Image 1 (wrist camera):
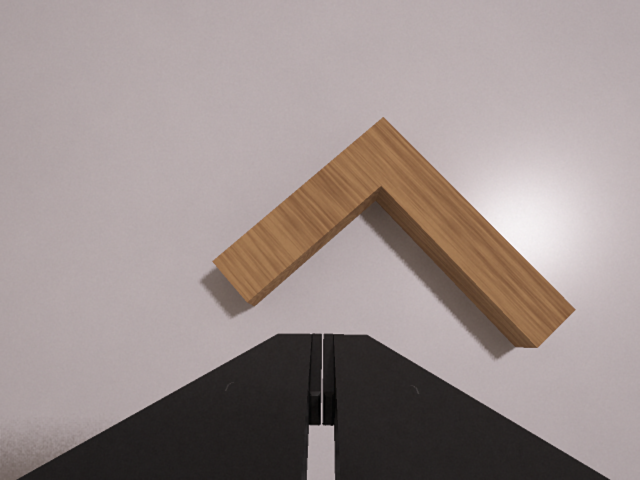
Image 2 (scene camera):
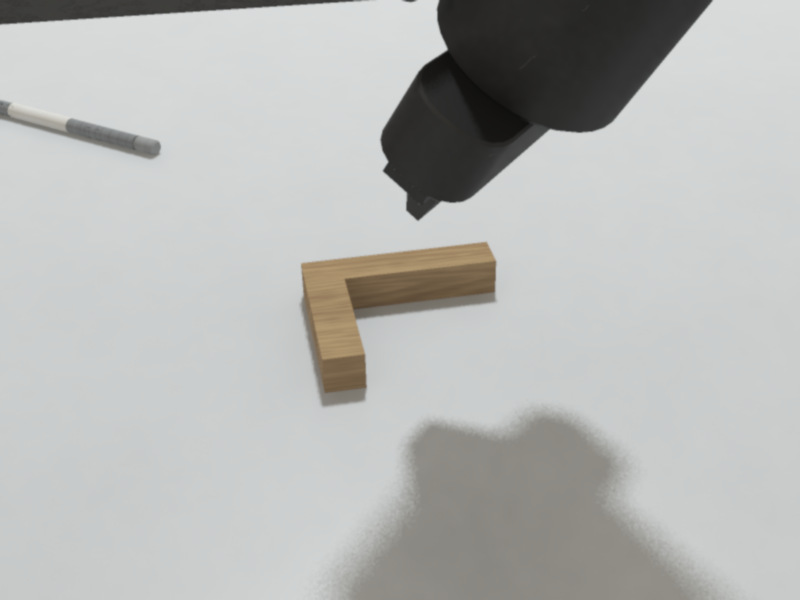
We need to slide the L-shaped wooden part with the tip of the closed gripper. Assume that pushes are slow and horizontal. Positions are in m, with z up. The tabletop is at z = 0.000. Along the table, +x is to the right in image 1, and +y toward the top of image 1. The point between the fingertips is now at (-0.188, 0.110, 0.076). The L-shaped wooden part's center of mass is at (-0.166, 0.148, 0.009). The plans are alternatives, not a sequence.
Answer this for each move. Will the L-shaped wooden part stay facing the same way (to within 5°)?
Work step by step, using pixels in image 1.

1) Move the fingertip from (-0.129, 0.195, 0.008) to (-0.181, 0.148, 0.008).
Center of mass: (389, 230)
Path: (488, 104) to (344, 230)
Looking along the push, its line passes 0.010 m right of the center of mass.
Pushing on the right turns it counterclockwise.
Answer: No.

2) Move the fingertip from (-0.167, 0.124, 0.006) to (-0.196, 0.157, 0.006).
Center of mass: (389, 230)
Path: (388, 304) to (300, 209)
Looking along the push, its line passes 0.017 m left of the center of mass.
Pushing on the left turns it clockwise.
Answer: No.

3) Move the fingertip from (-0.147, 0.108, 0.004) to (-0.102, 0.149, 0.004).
Center of mass: (389, 230)
Path: (447, 351) to (571, 231)
Looking along the push, its line passes 0.042 m right of the center of mass.
Pushing on the right turns it counterclockwise.
Answer: No.

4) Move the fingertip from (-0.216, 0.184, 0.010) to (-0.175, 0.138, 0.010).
Center of mass: (389, 230)
Path: (244, 131) to (363, 260)
Looking along the push, its line passes 0.014 m right of the center of mass.
Pushing on the right turns it counterclockwise.
Answer: No.

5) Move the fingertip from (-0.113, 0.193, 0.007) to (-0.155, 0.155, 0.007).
Center of mass: (389, 230)
Path: (531, 112) to (418, 213)
Looking along the push, its line passes 0.002 m left of the center of mass.
That leaves almost no lever to turn it.
Answer: Yes.

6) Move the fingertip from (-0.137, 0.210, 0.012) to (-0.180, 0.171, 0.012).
Center of mass: (389, 230)
Path: (465, 61) to (347, 162)
Looking along the push, its line passes 0.027 m right of the center of mass.
Pushing on the right turns it counterclockwise.
Answer: No.

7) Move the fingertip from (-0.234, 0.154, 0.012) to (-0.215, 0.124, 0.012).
Center of mass: (389, 230)
Path: (188, 211) to (241, 301)
Looking along the push, its line passes 0.054 m right of the center of mass.
Pushing on the right turns it counterclockwise.
Answer: No.

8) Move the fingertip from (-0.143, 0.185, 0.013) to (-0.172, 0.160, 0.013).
Center of mass: (389, 230)
Path: (452, 124) to (372, 193)
Looking along the push, its line passes 0.013 m right of the center of mass.
Pushing on the right turns it counterclockwise.
Answer: No.
